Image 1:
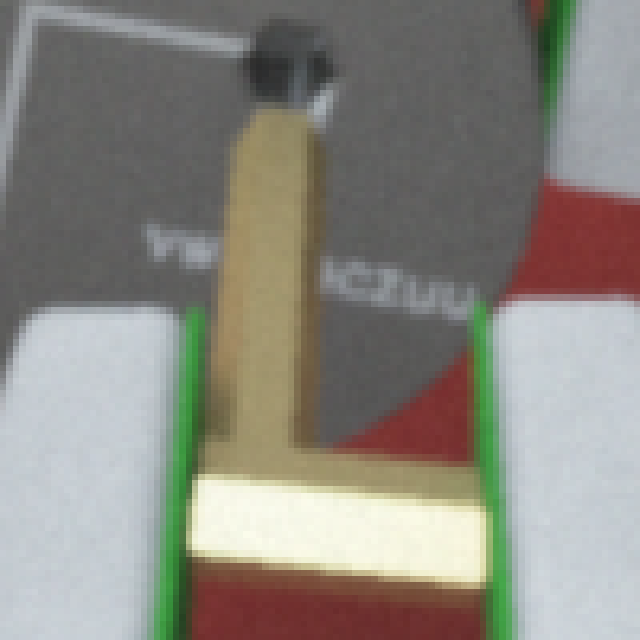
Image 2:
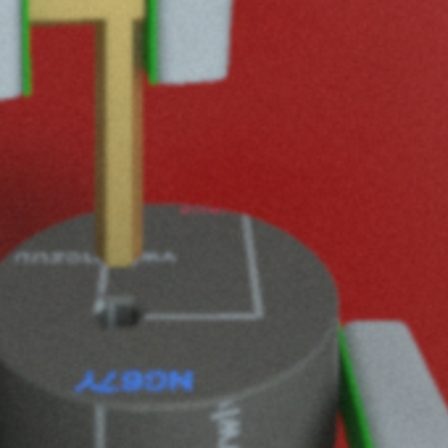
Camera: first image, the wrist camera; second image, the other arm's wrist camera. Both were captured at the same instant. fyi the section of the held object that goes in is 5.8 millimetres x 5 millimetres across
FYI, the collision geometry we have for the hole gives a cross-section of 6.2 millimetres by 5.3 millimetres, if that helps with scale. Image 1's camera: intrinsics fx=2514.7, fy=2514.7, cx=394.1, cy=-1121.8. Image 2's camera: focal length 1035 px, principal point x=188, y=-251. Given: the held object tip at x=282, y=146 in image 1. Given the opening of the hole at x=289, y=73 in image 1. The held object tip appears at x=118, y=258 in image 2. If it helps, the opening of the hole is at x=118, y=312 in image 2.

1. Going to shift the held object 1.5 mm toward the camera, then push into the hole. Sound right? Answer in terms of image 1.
Not yet. Turn the held object 4° clockwise, as seen from its rear end. Then make that move, and slide it straight in.
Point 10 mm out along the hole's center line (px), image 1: x=284, y=159
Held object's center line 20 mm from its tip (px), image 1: x=266, y=358
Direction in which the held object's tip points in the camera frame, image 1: [0.00, -0.06, 1.00]
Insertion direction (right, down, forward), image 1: [-0.01, -0.05, 1.00]
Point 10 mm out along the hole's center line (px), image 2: x=117, y=231
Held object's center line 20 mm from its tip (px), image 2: x=118, y=96
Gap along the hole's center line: 5.9 mm
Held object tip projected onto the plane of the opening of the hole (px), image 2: x=118, y=305
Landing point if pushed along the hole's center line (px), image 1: x=285, y=96
